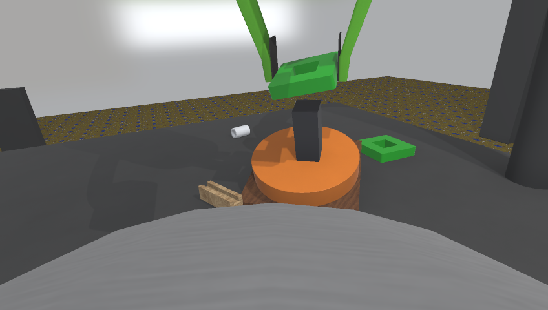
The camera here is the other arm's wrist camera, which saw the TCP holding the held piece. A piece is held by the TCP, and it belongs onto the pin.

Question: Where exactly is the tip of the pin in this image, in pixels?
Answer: x=306, y=105
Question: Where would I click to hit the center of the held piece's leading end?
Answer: x=307, y=81
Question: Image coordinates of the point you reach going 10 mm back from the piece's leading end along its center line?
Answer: x=305, y=72
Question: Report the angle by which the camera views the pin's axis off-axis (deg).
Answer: 61.5
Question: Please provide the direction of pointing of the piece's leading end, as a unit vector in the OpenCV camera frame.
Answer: [0.30, 0.78, 0.54]
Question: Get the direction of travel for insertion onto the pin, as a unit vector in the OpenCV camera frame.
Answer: [0.12, 0.78, 0.61]
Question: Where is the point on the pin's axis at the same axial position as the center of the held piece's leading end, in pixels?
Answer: x=305, y=86
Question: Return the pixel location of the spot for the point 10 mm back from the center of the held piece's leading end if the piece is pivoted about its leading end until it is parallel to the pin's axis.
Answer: x=307, y=71
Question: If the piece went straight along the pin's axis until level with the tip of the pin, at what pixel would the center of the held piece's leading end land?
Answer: x=308, y=100
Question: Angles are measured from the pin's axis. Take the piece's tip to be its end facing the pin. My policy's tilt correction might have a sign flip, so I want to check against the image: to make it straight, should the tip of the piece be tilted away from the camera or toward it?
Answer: The tip should be tilted away from the camera.
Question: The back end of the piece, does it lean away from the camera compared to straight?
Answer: Yes
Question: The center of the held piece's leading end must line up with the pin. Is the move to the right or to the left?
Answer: left
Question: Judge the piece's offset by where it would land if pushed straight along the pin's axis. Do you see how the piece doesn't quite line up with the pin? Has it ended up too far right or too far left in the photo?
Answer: It's ended up too far right.
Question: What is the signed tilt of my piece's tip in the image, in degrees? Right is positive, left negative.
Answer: 10.6°
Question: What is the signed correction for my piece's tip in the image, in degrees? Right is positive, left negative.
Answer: -10.6°
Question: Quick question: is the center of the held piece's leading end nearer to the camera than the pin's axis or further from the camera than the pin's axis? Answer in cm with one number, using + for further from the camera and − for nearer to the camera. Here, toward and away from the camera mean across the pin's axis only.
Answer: 1.22
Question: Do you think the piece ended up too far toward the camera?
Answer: No
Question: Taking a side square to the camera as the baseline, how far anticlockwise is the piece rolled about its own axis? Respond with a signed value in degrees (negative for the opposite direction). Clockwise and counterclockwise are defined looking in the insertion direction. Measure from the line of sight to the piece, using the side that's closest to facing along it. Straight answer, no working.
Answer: -14.7
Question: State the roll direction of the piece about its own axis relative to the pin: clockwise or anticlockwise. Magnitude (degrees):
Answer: 0.5° anticlockwise
